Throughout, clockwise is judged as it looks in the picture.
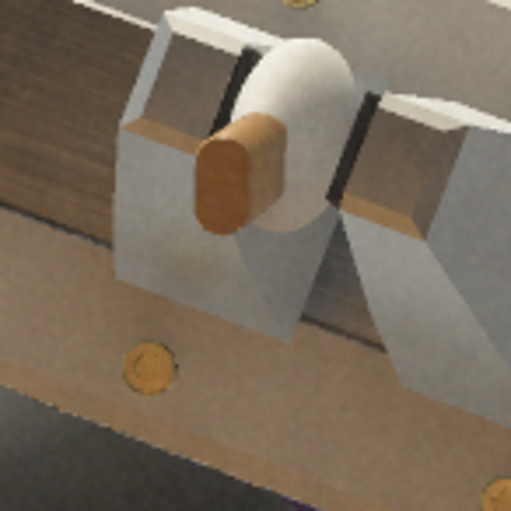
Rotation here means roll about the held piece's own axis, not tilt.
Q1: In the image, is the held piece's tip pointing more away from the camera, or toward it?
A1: Toward

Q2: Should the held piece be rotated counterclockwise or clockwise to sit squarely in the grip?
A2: Clockwise

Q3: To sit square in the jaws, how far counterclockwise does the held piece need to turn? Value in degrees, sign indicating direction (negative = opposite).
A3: -17
